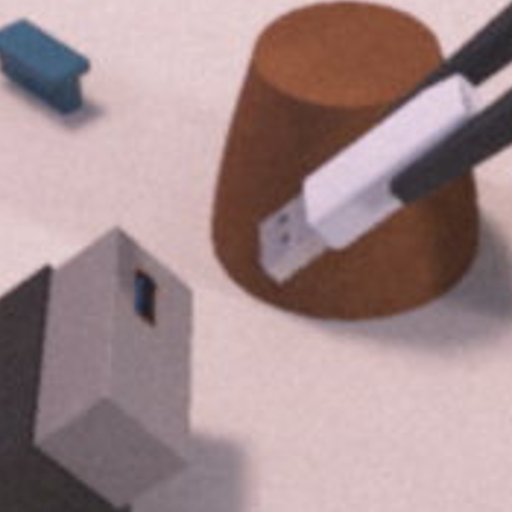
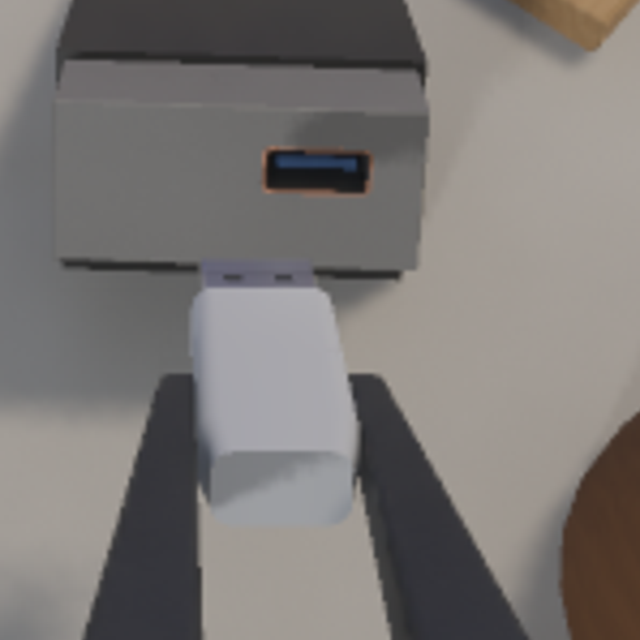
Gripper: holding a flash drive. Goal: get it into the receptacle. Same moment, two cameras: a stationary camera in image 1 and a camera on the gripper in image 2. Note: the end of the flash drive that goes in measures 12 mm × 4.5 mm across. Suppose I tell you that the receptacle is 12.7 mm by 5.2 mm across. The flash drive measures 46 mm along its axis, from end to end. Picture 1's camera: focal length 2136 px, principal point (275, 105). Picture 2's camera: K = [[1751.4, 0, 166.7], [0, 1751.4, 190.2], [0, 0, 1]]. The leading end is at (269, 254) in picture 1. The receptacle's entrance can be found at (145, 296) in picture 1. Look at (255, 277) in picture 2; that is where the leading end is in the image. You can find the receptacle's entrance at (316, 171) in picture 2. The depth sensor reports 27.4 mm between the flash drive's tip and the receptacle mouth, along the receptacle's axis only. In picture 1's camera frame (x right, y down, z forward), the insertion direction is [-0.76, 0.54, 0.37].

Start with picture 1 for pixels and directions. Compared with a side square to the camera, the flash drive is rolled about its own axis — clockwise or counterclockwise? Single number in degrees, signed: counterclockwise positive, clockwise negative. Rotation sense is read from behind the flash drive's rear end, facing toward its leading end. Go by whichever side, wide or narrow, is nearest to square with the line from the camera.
33
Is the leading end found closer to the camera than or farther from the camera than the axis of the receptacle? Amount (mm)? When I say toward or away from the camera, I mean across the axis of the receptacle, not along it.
5.4 mm closer
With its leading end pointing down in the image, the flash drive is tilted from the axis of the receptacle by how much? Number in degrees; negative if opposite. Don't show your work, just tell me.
2
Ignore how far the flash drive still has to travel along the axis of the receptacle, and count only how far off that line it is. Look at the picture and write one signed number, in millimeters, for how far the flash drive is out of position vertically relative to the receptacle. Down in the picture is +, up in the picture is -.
+6.1 mm
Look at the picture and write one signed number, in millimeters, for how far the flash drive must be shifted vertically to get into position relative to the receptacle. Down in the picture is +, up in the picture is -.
-6.1 mm
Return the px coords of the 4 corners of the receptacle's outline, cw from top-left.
(136, 265), (156, 282), (154, 328), (134, 311)
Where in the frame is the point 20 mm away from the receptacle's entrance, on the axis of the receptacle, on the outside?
(228, 239)
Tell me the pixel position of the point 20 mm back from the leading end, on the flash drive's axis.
(355, 190)
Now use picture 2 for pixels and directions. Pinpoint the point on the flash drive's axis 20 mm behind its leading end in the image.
(265, 356)
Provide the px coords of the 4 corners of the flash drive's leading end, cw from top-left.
(200, 258), (311, 258), (310, 296), (200, 296)
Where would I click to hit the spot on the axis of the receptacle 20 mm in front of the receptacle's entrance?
(325, 234)
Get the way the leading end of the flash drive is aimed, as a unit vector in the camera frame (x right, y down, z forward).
[0.00, -0.34, 0.94]
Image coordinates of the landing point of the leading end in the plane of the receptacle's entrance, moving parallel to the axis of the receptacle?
(252, 187)
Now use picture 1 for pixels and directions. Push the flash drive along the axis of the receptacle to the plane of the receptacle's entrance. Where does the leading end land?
(152, 332)
